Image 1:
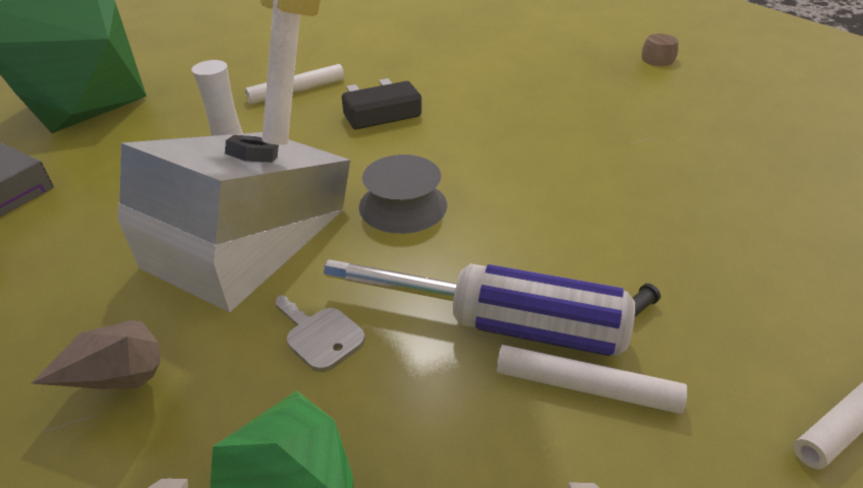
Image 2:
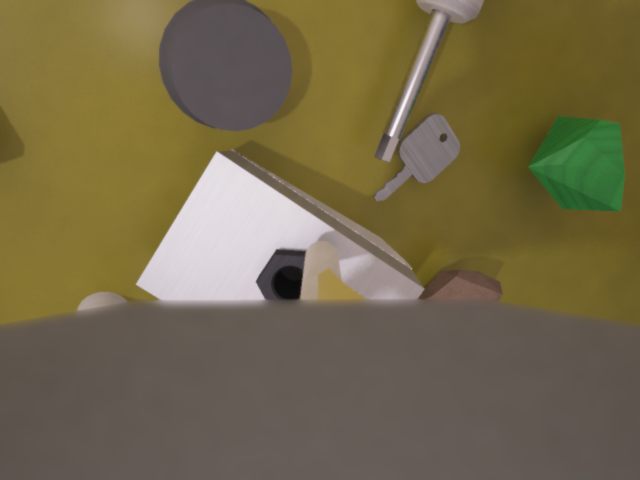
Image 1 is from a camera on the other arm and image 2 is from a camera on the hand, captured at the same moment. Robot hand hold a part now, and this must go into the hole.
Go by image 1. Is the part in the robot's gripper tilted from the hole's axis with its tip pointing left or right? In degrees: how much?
Right, 1.3°
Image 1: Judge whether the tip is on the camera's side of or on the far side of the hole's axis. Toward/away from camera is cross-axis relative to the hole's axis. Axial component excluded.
Camera's side
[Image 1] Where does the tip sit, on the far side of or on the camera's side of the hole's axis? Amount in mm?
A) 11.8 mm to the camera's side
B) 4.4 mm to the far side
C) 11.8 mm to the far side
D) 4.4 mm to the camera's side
A
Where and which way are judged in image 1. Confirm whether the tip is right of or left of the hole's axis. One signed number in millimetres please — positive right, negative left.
9.1
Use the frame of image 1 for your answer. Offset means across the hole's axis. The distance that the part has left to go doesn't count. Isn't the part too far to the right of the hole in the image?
Yes
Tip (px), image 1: x=275, y=141
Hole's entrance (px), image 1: x=253, y=141
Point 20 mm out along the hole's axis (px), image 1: x=257, y=95
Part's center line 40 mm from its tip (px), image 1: x=283, y=44
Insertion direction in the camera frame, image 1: [-0.19, 0.92, 0.33]
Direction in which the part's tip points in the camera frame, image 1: [-0.17, 0.92, 0.35]
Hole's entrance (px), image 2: x=290, y=284
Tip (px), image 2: x=321, y=256
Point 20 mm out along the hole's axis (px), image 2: x=285, y=304
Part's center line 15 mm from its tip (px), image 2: x=322, y=270
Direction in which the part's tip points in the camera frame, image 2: [0.00, -0.23, 0.97]
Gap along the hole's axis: 3.8 mm
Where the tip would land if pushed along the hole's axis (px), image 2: x=321, y=254
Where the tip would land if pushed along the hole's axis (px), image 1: x=274, y=150
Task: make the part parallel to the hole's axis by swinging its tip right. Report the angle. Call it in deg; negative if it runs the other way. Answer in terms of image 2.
1.0
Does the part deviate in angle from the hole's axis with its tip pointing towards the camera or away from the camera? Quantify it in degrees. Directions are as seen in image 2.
Towards, 1.1°
